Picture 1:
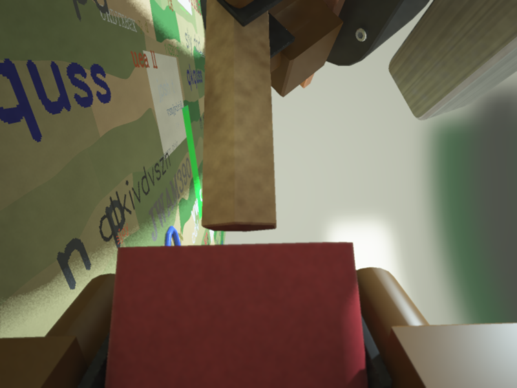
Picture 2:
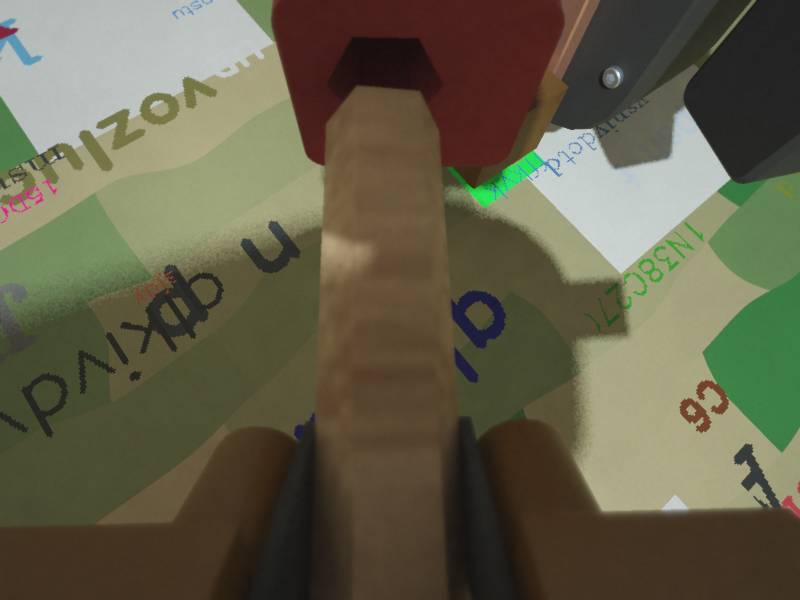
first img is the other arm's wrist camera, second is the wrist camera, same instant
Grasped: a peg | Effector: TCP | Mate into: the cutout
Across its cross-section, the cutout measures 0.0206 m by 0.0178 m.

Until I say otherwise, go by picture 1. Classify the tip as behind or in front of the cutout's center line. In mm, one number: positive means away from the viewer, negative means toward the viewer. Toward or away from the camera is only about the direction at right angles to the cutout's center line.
0.4
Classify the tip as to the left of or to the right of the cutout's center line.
Left
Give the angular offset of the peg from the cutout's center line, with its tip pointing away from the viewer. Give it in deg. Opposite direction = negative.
0
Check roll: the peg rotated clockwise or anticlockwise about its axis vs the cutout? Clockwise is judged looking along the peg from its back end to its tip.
Clockwise
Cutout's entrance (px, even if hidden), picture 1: (258, 248)
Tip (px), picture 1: (241, 228)
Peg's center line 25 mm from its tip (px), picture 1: (240, 136)
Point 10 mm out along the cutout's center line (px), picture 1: (257, 208)
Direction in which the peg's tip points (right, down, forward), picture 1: [0.02, 0.97, -0.22]
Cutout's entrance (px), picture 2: (385, 84)
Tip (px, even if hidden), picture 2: (383, 125)
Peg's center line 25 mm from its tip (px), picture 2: (385, 251)
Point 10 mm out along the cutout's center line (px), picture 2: (386, 131)
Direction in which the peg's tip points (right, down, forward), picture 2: [-0.03, -0.94, 0.33]
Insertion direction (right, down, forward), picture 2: [-0.03, -0.94, 0.33]
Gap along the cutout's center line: 5.1 mm
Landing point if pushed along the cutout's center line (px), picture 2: (383, 103)
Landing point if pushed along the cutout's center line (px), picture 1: (241, 249)
